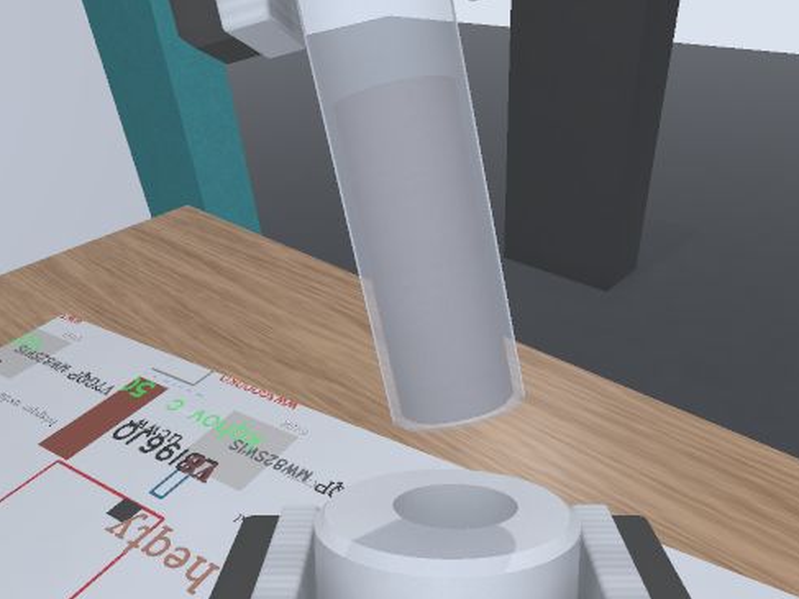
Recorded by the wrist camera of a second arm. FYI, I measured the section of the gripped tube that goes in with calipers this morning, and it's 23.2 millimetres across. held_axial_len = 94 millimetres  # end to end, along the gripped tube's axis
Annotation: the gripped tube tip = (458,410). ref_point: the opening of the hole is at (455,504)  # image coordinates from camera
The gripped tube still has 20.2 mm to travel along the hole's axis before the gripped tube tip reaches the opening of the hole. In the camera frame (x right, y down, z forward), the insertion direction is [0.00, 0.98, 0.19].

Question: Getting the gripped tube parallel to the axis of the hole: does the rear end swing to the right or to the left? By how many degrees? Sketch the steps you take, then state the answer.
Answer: Leading end at (458,410)
50 mm back along its center line: (396,108)
If it were straight, that would be at (462,104)
The difference has a component of 64.8 px to the left
At about 6.33 px/mm, that's 64.8 / 6.33 = 10.2 mm
Its rear end leans asin(10.2 / 50) = 12° that way, so its leading end points to the right
So: 12° right
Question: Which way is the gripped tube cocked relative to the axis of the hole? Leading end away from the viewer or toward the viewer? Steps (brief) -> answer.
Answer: If it were straight, the gripped tube would be seen about 77° from end-on
It's seen about 74° from end-on
Its rear end leans 77 - 74 = 3° toward the viewer, so its leading end points away from the viewer
So: away
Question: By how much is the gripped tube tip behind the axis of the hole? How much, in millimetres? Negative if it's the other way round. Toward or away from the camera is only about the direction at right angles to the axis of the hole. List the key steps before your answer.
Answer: Leading end at (458,410), hole at (455,504)
Gap along the axis ≈ 20.2 mm
Pushed straight in, it lands at (457,520)
Its miss has a component of 16.4 px toward the viewer
Scale that way ≈ 2.0 px/mm
Offset = 16.4 / 2.0 = 8.2 mm
So: -8.2
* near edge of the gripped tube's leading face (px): (459,428)
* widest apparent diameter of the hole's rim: 125 px
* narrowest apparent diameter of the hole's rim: 45 px
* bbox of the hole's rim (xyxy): [393, 484, 518, 528]
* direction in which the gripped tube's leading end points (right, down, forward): [0.21, 0.95, 0.22]
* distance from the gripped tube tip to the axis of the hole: 8.2 mm
